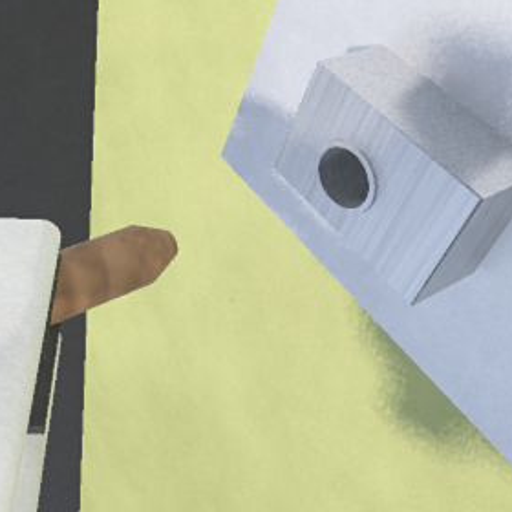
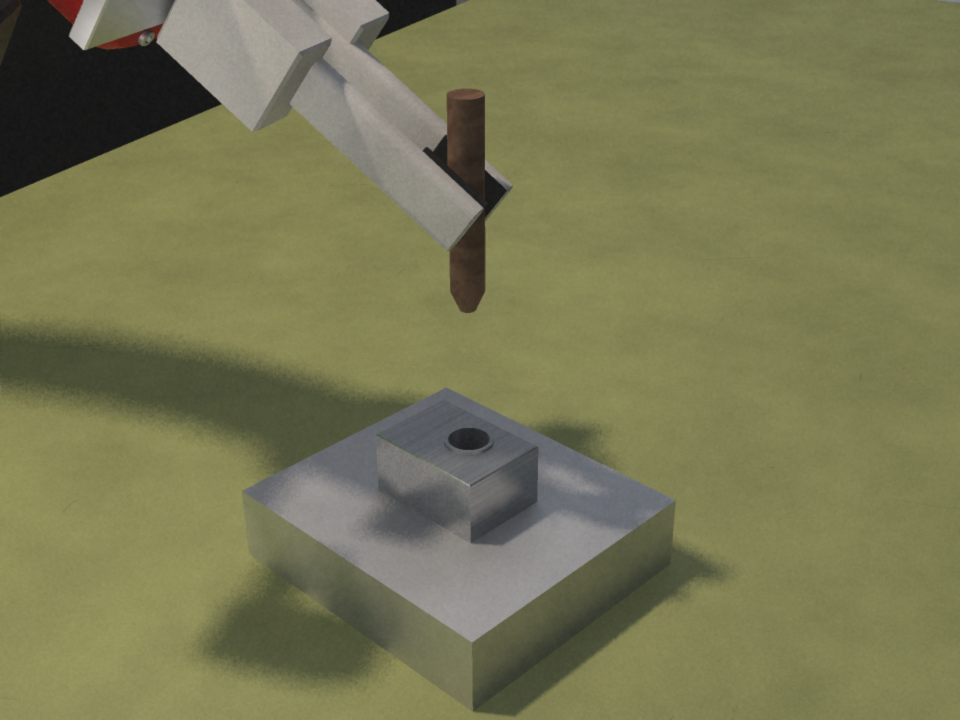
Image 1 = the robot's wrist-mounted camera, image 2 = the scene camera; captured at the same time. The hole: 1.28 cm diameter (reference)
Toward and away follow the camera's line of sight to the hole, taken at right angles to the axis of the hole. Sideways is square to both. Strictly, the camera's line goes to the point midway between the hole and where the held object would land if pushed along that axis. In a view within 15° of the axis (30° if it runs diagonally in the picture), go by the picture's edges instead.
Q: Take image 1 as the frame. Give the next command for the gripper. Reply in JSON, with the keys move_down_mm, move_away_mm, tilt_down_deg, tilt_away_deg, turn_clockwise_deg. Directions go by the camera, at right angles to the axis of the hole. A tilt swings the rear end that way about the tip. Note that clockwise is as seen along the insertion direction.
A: {"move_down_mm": 0.0, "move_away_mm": -0.1, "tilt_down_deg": 0, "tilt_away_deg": 0, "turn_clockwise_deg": 0}
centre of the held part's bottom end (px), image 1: (169, 243)
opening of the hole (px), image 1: (342, 177)
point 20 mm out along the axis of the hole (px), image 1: (270, 205)
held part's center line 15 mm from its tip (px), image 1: (95, 271)
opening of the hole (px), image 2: (468, 438)
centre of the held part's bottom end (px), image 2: (467, 309)
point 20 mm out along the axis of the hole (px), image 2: (468, 381)
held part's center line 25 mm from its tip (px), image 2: (467, 228)
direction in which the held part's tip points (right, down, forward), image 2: [0.00, 0.88, 0.48]
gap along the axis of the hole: 44 mm
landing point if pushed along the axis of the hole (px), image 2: (469, 438)
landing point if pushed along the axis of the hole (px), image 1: (342, 178)
